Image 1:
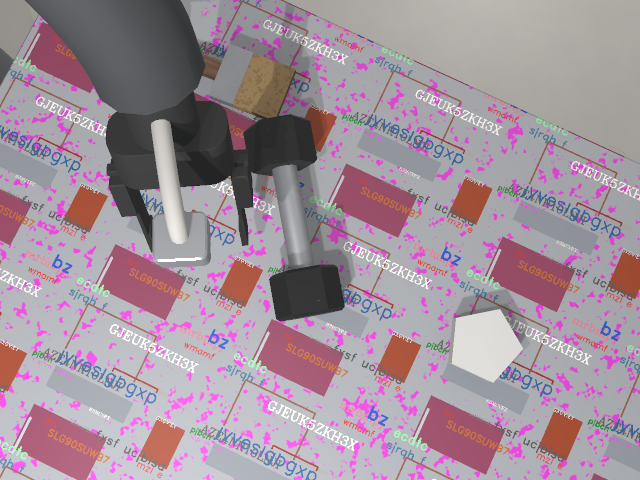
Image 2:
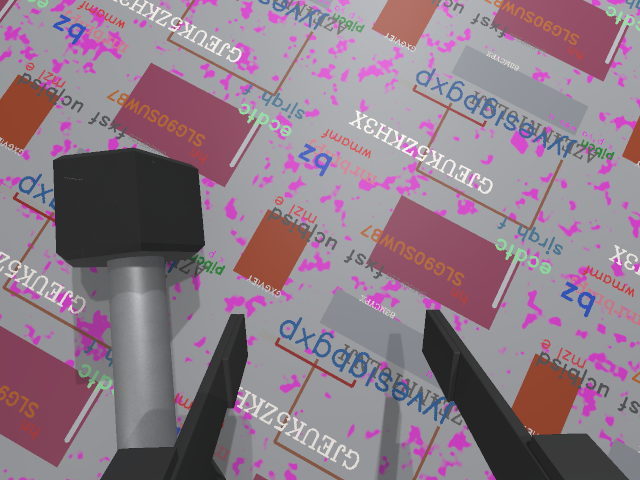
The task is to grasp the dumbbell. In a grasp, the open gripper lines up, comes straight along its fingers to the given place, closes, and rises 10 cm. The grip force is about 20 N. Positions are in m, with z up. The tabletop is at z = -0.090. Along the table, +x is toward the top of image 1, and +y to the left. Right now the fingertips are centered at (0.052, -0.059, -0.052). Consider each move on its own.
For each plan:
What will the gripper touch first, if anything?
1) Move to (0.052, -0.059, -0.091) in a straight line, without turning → The table
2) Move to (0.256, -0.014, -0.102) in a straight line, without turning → The paintbrush
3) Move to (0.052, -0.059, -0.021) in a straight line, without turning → Nothing
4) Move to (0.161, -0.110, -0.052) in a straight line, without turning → The dumbbell
